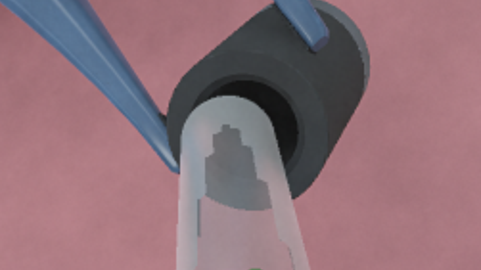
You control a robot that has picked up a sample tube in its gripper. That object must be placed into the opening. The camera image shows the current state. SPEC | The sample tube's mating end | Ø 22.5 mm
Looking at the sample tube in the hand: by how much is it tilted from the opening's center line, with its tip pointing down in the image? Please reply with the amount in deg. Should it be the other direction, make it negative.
2
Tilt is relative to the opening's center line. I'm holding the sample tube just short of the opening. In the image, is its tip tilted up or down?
Down
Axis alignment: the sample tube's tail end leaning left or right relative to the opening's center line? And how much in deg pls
right, 16°
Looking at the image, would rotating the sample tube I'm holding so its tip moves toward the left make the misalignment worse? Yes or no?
Yes
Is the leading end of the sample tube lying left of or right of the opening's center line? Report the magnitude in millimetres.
left, 3.6 mm
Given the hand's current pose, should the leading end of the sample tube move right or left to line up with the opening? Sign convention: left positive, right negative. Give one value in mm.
-3.6
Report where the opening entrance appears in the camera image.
(246, 132)
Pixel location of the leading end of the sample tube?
(228, 140)
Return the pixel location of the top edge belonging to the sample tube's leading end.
(227, 99)
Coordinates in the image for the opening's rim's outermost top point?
(245, 82)
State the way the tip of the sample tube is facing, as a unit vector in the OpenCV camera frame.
[-0.05, -0.34, 0.94]
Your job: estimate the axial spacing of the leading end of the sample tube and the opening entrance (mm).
3.6 mm
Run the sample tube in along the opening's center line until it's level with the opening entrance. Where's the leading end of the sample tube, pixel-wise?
(231, 136)
